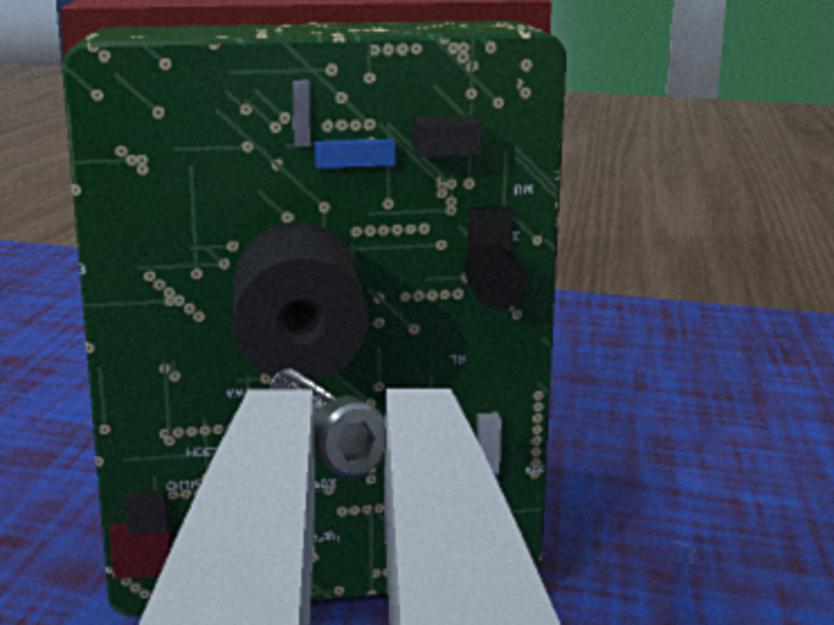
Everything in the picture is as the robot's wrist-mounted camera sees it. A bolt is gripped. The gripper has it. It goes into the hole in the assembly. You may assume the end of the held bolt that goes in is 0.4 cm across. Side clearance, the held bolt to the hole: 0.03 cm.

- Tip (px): (287, 387)
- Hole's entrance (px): (301, 321)
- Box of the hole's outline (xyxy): [283, 304, 319, 338]
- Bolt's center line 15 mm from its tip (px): (330, 421)
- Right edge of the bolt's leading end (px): (305, 384)
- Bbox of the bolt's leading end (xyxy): [269, 368, 305, 406]
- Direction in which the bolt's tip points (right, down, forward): [-0.35, 0.04, 0.94]
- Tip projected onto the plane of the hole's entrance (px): (281, 318)
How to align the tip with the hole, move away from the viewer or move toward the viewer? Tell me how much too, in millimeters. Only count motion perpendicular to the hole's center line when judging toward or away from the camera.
Away, 0.8 mm
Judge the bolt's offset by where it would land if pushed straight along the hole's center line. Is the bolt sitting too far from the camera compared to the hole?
No
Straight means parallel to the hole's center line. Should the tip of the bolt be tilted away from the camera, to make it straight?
No
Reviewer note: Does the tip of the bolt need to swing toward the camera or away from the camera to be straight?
The tip needs to swing 15° toward the camera.
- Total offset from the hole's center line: 2.5 mm
